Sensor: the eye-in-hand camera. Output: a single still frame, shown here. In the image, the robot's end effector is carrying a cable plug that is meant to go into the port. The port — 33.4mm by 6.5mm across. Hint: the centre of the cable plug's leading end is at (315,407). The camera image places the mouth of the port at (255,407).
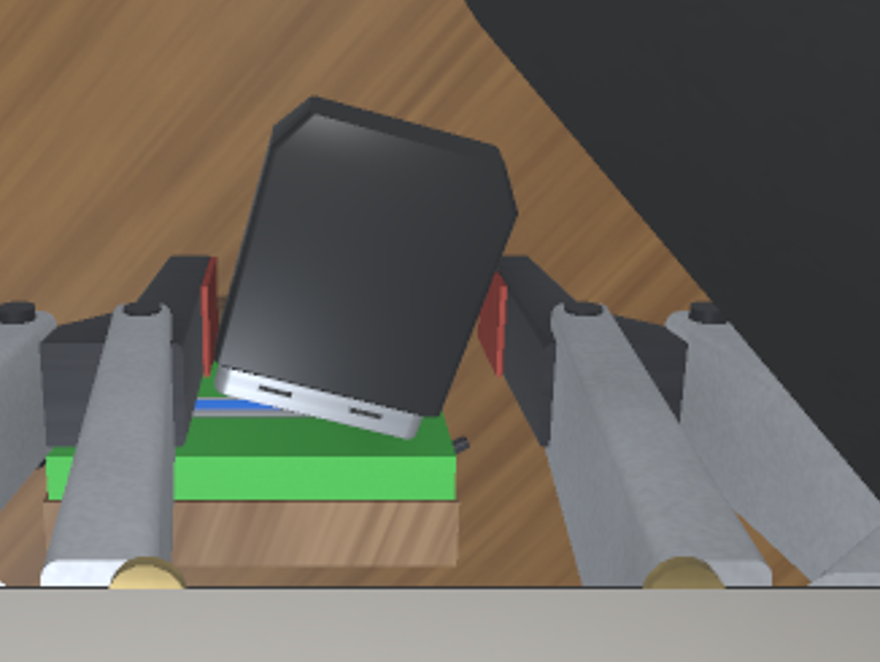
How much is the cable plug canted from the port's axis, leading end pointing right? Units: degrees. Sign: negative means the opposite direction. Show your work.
Leading end at (315,407)
30 mm back along its center line: (370,239)
If it were straight, that would be at (316,223)
The difference has a component of 52.9 px right
At about 6.72 px/mm, that's 52.9 / 6.72 = 7.9 mm
Its back end leans asin(7.9 / 30) = 15° that way, so its leading end points left
Answer: -15

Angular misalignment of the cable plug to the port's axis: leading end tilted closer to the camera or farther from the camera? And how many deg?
9 deg farther

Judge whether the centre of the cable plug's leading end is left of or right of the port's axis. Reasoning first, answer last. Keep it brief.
Leading end at (315,407), port at (255,407)
Gap along the axis ≈ 4.7 mm
Pushed straight in, it lands at (315,434)
Its miss has a component of 59.8 px right
Scale that way ≈ 6.07 px/mm
Offset = 59.8 / 6.07 = 9.9 mm
Answer: Right

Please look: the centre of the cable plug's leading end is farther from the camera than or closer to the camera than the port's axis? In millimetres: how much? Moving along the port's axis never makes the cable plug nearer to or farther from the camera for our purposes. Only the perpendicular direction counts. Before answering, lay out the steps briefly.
Leading end at (315,407), port at (255,407)
Gap along the axis ≈ 4.7 mm
Pushed straight in, it lands at (315,434)
Its miss has a component of 27.5 px closer to the camera
Scale that way ≈ 2.53 px/mm
Offset = 27.5 / 2.53 = 10.9 mm
Answer: 10.9 mm closer
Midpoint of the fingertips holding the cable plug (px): (348,297)
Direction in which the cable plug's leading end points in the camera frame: [-0.26, 0.87, 0.43]
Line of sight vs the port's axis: 66 deg
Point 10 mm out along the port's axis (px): (254,351)
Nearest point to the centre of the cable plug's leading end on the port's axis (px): (255,381)
